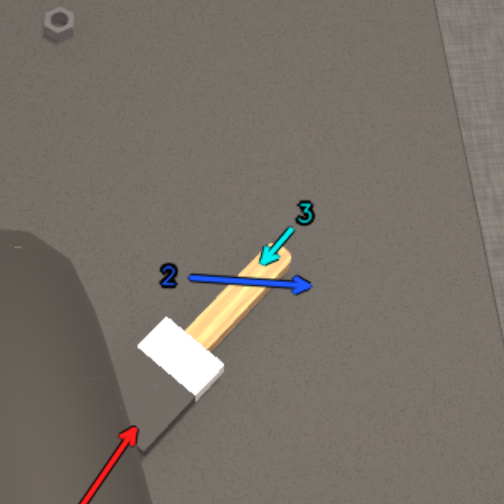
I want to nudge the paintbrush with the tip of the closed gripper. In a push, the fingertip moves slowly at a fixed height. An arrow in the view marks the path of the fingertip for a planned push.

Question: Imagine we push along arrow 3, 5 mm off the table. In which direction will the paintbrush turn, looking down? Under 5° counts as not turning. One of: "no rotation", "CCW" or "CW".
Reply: no rotation
